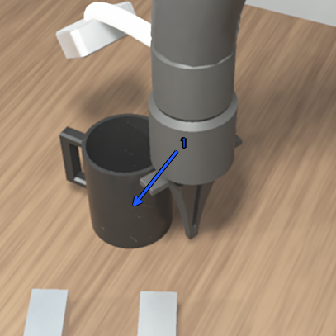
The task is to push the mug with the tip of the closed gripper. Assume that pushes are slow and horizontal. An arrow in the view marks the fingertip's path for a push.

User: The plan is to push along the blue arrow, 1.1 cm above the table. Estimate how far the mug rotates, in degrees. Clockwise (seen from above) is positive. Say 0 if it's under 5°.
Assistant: 25
